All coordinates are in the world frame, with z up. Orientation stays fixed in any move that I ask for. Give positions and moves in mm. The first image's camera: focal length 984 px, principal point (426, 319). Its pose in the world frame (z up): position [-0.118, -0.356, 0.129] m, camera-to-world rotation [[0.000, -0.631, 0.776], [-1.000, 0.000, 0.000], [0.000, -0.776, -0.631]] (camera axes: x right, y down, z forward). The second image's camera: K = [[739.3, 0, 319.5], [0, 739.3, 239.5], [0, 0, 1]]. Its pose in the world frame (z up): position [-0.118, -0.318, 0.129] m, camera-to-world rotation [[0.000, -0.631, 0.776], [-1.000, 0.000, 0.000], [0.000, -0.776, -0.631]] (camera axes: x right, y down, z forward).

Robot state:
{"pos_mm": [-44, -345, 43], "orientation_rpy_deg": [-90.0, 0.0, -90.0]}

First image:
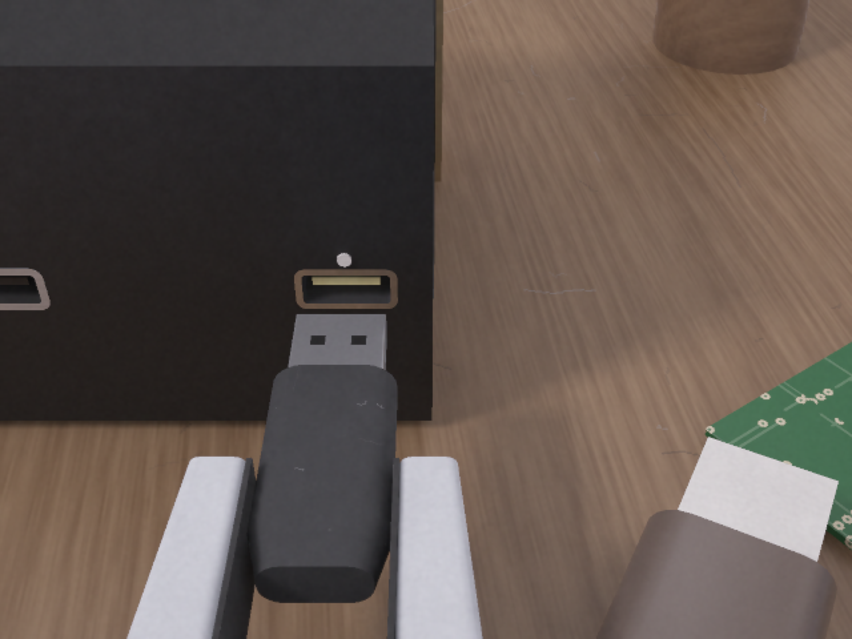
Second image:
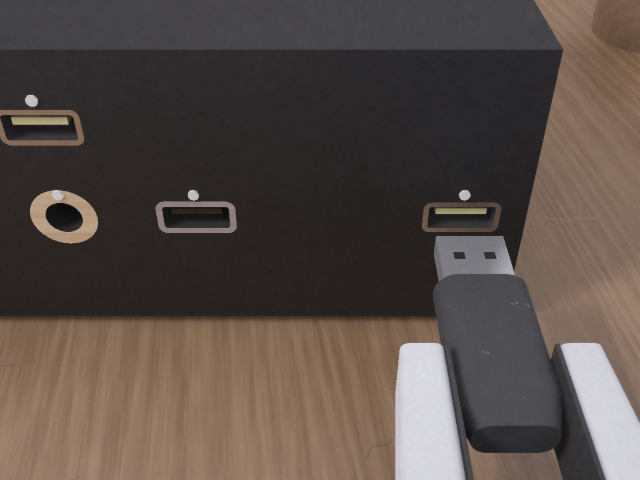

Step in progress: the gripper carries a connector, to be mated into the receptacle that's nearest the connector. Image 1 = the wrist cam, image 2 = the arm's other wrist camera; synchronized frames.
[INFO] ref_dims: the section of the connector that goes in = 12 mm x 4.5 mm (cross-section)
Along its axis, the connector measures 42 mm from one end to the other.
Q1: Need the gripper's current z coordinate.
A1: 43 mm

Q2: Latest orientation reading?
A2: [-90.0, 0.0, -90.0]

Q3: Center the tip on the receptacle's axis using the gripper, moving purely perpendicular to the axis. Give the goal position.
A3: [-44, -345, 43]
